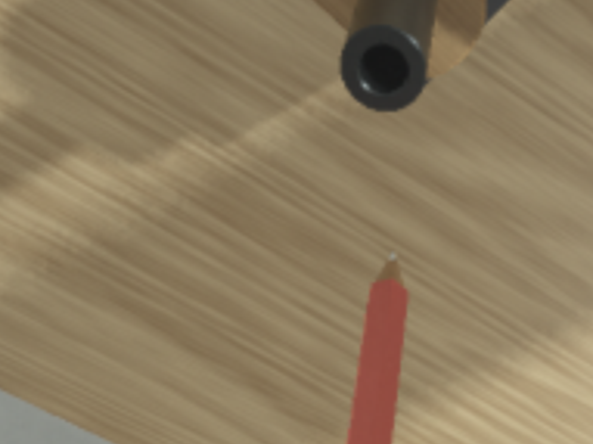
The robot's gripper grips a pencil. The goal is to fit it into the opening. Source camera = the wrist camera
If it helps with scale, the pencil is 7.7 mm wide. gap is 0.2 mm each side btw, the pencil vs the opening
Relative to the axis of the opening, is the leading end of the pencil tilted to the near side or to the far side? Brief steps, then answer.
Leading end at (393, 254)
30 mm back along its center line: (380, 357)
If it were straight, that would be at (379, 343)
The difference has a component of 13.6 px to the far side
At about 5.08 px/mm, that's 13.6 / 5.08 = 2.7 mm
Its tail end leans asin(2.7 / 30) = 5° that way, so its leading end points to the near side
Answer: near side

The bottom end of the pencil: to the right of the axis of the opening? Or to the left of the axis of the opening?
right

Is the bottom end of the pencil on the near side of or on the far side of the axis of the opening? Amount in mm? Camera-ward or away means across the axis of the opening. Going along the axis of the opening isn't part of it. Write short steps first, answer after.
Leading end at (393, 254), opening at (383, 70)
Gap along the axis ≈ 4.0 mm
Pushed straight in, it lands at (395, 243)
Its miss has a component of 165.7 px to the far side
Scale that way ≈ 5.35 px/mm
Offset = 165.7 / 5.35 = 31.0 mm
Answer: far side, 31.0 mm

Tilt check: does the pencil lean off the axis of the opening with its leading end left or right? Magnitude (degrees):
left, 1°

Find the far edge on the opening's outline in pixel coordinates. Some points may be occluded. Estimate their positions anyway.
(379, 93)

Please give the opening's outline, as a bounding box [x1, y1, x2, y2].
[359, 45, 407, 94]

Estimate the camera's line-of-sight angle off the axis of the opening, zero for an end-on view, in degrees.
22°

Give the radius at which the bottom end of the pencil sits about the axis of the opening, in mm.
31.8 mm
